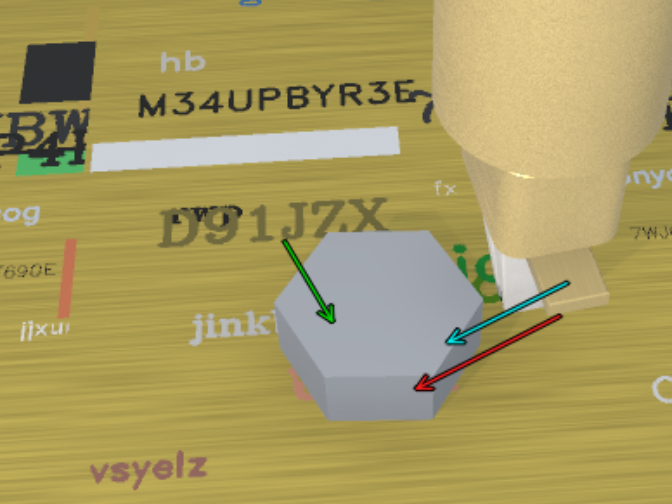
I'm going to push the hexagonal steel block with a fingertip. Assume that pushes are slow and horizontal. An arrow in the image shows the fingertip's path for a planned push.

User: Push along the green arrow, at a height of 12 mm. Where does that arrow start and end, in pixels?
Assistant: From (284, 241) to (332, 321)

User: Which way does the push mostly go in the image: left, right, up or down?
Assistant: down

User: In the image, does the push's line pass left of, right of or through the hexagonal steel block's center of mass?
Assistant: Left of it

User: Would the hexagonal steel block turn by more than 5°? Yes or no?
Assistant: Yes
